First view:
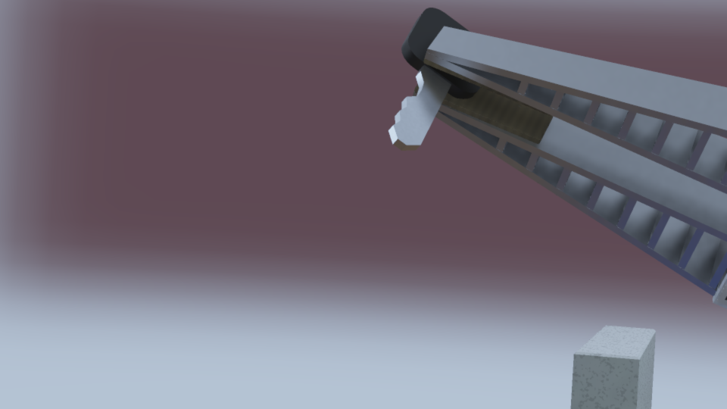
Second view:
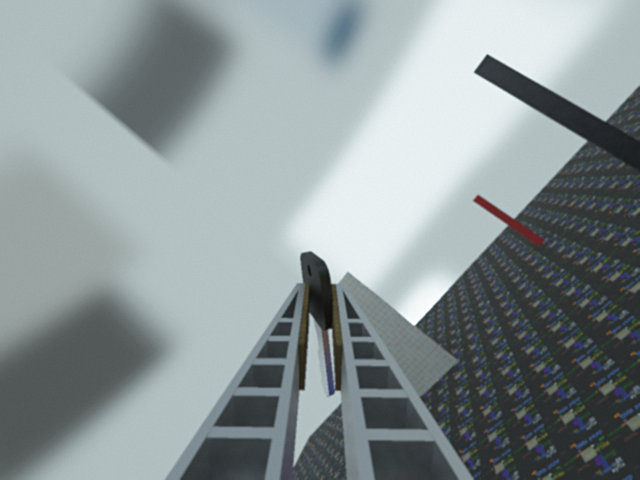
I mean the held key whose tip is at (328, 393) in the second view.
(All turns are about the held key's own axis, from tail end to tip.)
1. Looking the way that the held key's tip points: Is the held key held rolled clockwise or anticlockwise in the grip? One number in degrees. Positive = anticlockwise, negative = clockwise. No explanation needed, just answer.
19
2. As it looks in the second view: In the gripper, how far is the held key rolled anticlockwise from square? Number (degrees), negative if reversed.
19
